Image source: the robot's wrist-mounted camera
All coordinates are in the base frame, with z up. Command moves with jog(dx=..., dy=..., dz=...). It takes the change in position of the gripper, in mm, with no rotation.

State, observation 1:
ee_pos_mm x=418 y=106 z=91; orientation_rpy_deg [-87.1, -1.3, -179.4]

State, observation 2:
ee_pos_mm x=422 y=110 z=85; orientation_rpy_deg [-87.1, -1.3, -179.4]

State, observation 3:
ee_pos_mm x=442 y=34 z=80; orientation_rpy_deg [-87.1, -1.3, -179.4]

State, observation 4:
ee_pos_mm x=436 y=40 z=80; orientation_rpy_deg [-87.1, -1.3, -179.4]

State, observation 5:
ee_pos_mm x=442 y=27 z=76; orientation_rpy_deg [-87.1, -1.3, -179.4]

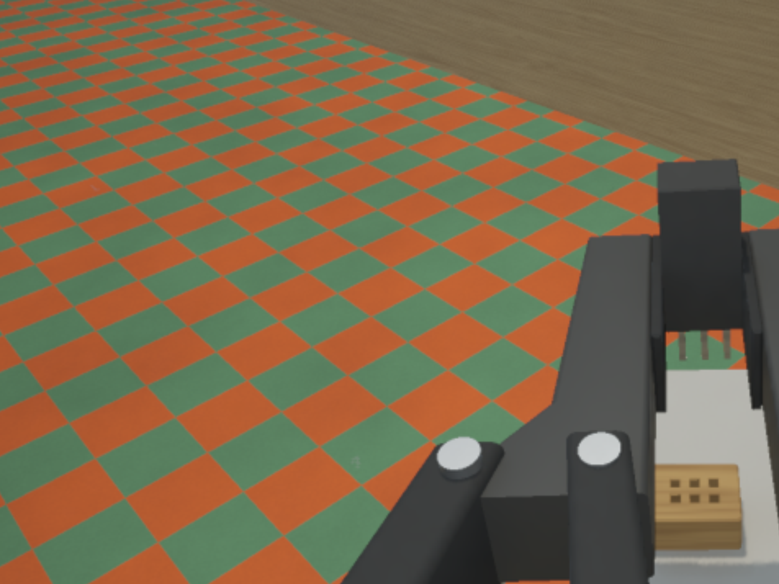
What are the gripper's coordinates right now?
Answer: x=442 y=27 z=76
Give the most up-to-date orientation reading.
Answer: [-87.1, -1.3, -179.4]
